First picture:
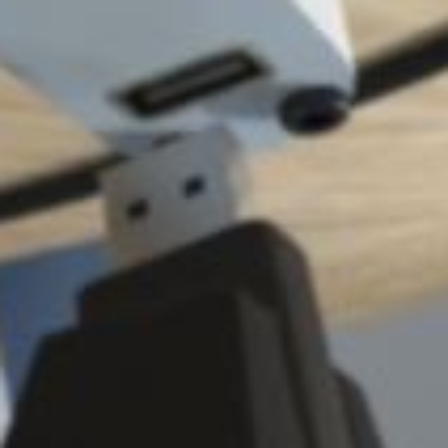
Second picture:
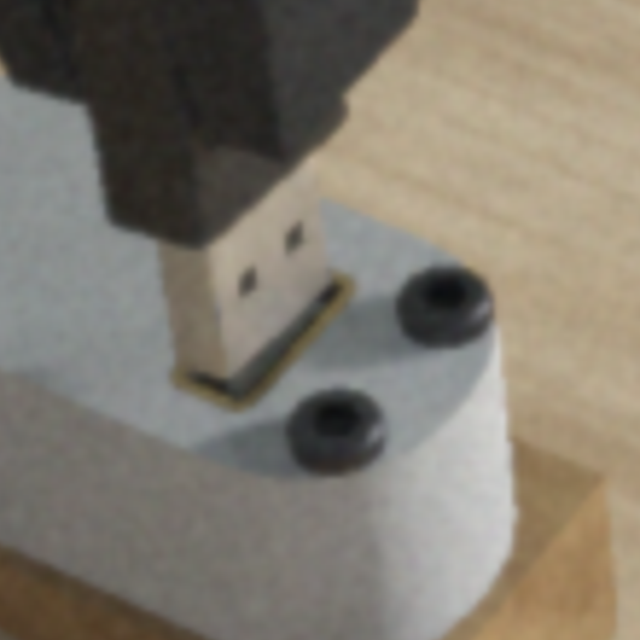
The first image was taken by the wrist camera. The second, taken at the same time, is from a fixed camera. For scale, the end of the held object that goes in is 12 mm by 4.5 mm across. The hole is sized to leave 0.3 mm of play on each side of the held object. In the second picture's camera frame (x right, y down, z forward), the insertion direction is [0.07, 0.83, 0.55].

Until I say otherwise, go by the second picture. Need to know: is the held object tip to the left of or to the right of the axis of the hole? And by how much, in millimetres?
0.6 mm left
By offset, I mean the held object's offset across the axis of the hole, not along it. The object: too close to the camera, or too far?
Too close
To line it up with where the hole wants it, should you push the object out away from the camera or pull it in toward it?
Push out
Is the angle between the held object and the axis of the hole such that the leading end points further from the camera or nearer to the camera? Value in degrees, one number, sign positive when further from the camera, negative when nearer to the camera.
-9
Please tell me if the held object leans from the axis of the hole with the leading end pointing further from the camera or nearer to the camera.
nearer
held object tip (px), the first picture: [171, 158]
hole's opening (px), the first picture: [190, 85]
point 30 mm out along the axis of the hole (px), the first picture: [230, 414]
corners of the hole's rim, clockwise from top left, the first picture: [113, 96], [242, 48], [268, 73], [142, 119]
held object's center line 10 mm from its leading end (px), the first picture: [186, 251]
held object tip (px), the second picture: [254, 324]
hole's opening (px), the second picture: [264, 331]
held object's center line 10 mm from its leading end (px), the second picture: [234, 197]
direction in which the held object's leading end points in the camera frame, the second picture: [0.12, 0.90, 0.41]
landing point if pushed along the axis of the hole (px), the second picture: [261, 379]
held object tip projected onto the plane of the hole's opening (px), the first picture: [166, 109]
